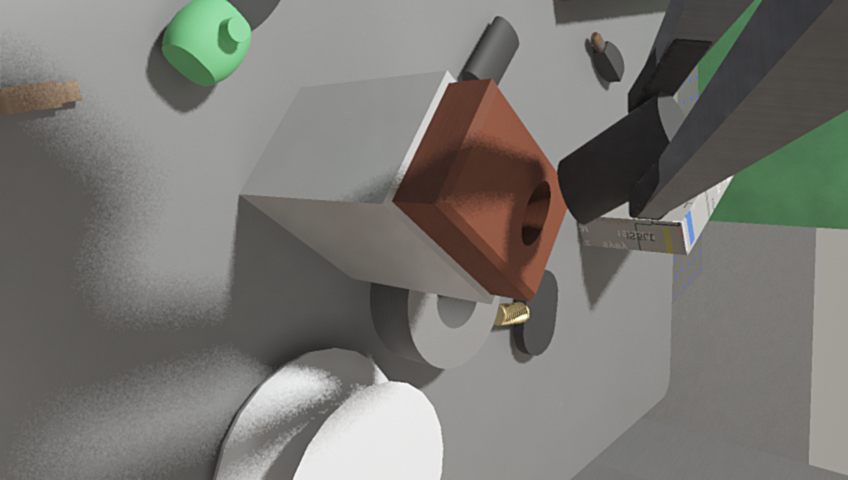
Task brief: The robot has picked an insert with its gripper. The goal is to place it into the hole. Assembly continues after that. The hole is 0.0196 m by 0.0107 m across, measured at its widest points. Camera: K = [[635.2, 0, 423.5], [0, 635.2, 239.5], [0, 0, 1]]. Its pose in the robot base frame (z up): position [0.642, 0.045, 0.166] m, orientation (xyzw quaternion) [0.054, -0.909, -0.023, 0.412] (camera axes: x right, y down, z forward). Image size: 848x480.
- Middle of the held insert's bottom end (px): (573, 191)
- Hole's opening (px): (536, 213)
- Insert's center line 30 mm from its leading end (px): (668, 133)
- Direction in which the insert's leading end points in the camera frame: [-0.50, 0.36, 0.79]
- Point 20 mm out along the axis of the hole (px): (606, 217)
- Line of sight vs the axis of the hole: 59°
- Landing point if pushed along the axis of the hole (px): (536, 189)
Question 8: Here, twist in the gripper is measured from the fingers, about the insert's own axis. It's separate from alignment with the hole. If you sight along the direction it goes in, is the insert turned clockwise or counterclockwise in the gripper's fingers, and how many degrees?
Counterclockwise, 14 degrees
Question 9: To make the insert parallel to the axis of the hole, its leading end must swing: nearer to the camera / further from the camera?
Nearer
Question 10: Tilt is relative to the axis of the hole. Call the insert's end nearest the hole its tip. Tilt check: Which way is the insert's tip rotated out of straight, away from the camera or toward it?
The tip is rotated 16° away from the camera.
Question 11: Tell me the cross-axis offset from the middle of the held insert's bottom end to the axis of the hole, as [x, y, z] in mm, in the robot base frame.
[-1.3, 6.1, 0.0]
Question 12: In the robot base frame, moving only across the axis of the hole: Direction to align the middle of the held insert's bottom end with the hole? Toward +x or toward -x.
-x
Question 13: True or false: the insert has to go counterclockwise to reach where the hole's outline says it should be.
False.
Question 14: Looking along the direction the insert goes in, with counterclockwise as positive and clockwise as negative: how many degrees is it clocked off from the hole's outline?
29°
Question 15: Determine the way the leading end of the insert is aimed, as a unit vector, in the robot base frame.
[-0.29, 0.41, -0.86]
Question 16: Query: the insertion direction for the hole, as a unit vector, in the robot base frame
[0.00, 0.00, -1.00]
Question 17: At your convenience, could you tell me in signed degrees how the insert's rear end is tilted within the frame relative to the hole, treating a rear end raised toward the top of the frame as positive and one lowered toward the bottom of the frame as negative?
+26°
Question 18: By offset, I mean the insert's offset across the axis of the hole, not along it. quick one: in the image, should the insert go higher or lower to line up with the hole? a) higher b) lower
b
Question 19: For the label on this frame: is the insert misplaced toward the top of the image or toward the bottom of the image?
Top
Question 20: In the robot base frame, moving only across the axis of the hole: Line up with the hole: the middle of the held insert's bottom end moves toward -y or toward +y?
+y
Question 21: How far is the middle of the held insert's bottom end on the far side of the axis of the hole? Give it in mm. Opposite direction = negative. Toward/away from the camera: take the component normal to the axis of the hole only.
-1
